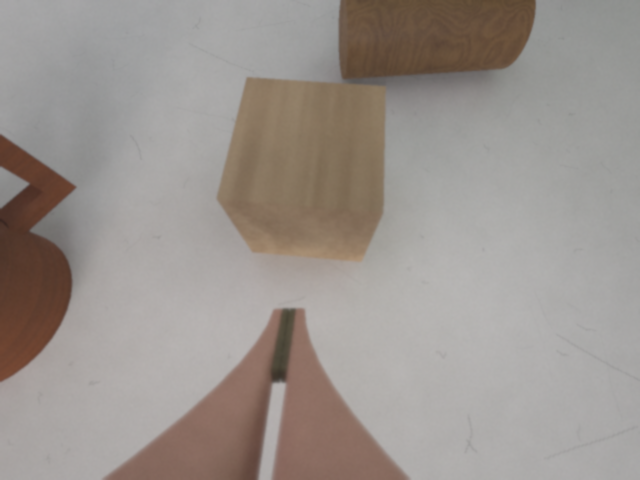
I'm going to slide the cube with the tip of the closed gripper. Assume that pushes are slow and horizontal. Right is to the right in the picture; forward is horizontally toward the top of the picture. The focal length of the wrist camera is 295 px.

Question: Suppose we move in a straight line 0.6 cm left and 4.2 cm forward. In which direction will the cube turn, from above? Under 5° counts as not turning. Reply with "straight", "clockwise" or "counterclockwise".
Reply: clockwise

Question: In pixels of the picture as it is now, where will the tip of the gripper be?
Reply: [279, 201]

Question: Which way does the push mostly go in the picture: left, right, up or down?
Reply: up

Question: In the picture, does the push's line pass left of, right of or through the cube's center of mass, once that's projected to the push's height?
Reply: Left of it

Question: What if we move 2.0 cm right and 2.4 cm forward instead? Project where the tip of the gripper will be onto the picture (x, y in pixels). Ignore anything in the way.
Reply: [348, 245]

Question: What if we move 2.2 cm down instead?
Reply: [295, 320]

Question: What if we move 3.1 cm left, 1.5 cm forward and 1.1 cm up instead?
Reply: [189, 258]

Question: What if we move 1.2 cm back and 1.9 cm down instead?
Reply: [293, 351]

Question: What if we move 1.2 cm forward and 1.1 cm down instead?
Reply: [293, 284]
